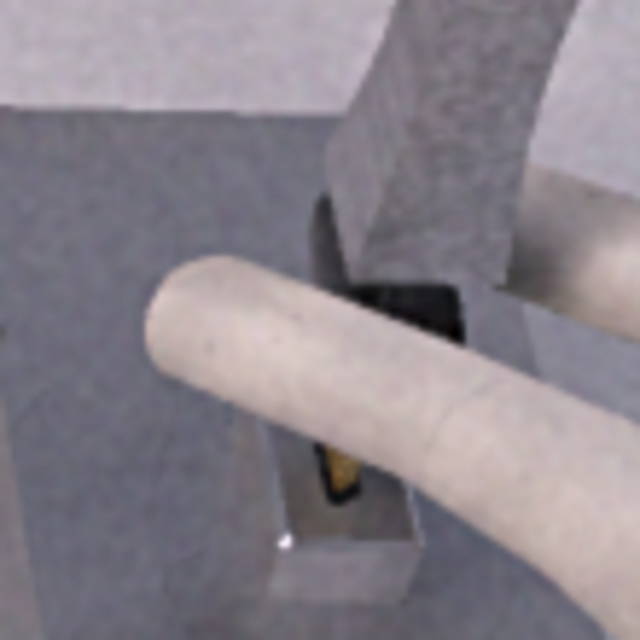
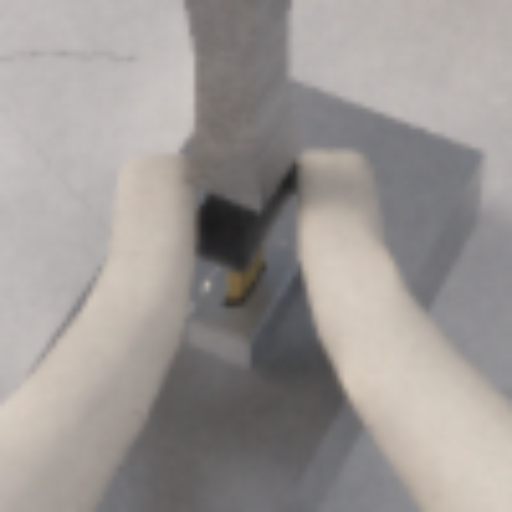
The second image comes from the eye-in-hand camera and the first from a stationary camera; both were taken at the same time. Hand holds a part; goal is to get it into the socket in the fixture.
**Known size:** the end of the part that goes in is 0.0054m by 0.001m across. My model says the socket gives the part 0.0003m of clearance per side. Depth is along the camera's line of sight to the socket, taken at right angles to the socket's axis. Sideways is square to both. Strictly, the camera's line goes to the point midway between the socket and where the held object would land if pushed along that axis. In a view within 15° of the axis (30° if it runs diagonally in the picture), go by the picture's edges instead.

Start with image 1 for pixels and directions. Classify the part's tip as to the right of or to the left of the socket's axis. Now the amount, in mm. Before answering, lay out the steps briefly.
Bottom at [336, 449], socket at [336, 454]
Gap along the axis ≈ 0.1 mm
Pushed straight in, it lands at [335, 451]
Its miss has a component of 1.5 px to the left
Scale that way ≈ 22.77 px/mm
Offset = 1.5 / 22.77 = 0.1 mm
Answer: left, 0.1 mm
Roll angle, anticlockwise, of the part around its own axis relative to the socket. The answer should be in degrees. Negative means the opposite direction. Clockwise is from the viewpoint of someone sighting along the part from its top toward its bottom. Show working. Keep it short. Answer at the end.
Across its bottom, its midline runs from [325, 448] to [347, 449]
Matched to the socket, that would run from [325, 448] to [347, 449]
So it's rolled about 0°
Answer: 0
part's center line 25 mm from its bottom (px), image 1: [457, 82]
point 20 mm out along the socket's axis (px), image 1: [432, 165]
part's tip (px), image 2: [247, 279]
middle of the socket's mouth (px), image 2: [246, 282]
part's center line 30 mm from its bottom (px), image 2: [241, 51]
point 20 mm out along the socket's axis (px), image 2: [242, 136]
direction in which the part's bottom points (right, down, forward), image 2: [-0.02, 0.65, 0.76]
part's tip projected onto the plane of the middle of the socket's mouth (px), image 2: [247, 280]
